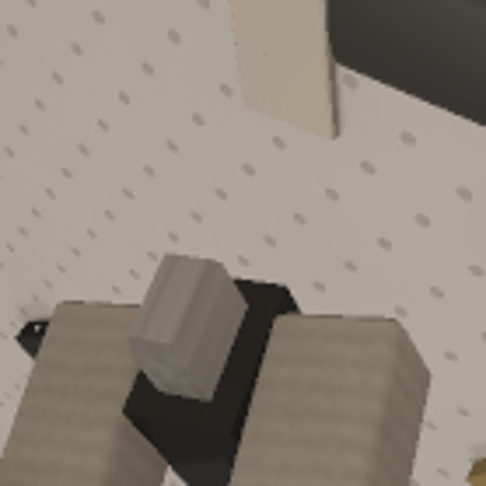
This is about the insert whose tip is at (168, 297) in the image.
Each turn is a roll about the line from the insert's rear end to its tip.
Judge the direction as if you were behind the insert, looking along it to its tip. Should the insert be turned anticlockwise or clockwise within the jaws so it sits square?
clockwise
